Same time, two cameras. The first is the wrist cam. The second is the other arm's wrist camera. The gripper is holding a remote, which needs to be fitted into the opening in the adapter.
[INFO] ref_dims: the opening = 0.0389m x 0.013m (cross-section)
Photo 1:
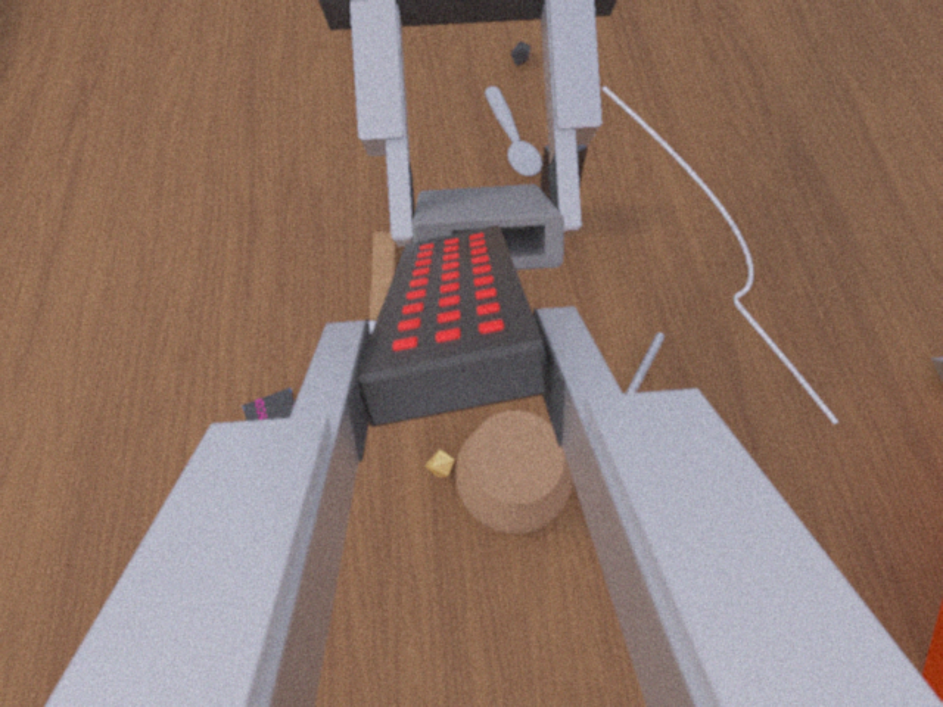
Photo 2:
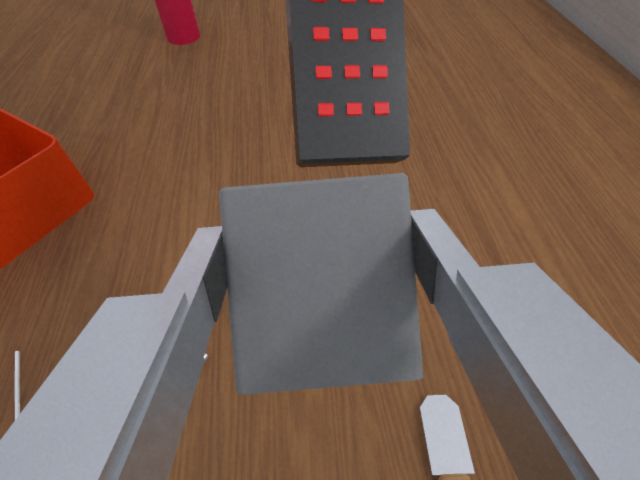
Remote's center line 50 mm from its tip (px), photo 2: (343, 15)
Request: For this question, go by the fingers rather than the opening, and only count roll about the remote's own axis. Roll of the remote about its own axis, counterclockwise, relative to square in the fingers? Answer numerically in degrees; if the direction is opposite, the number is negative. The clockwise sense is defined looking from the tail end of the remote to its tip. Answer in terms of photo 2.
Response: 9
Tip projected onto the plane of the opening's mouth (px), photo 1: (455, 244)
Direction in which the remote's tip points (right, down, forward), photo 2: [0.06, 1.00, 0.08]
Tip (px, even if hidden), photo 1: (455, 248)
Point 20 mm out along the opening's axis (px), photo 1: (503, 256)
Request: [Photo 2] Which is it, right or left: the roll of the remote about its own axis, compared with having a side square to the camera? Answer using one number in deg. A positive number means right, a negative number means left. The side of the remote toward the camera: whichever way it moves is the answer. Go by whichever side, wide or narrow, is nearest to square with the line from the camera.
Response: 14
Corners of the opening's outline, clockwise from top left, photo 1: (451, 230), (545, 224), (544, 255), (453, 260)
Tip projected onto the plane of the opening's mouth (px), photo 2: (353, 180)
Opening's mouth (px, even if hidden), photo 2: (301, 184)
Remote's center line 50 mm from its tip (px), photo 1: (455, 282)
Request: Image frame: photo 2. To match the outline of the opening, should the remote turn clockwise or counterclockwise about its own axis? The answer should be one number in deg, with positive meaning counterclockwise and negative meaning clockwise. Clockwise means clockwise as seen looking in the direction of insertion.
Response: -9
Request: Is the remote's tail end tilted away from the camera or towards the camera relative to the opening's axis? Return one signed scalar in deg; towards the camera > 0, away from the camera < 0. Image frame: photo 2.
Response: 3
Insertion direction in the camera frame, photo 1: [-0.05, -0.44, 0.89]
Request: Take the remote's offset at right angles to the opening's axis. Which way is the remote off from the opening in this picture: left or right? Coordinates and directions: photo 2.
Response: right
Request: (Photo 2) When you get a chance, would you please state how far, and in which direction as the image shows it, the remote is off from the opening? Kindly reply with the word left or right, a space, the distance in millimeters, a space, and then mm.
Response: right 18.2 mm
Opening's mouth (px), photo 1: (498, 242)
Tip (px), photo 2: (352, 163)
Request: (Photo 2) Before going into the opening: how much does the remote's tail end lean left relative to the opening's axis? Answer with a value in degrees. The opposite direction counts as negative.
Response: -1
